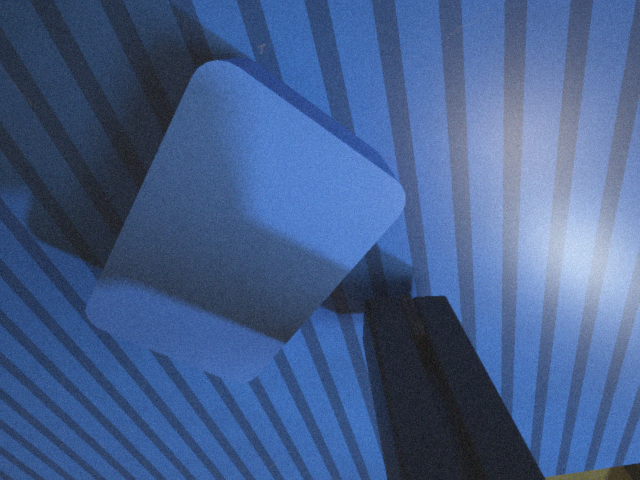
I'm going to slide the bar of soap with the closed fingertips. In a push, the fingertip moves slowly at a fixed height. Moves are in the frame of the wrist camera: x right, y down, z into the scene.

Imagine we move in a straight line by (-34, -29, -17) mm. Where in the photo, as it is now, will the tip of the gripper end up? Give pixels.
(304, 234)

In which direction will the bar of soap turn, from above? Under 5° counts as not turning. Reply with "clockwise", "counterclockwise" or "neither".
counterclockwise

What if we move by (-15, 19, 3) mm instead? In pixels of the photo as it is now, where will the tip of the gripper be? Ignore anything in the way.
(357, 367)
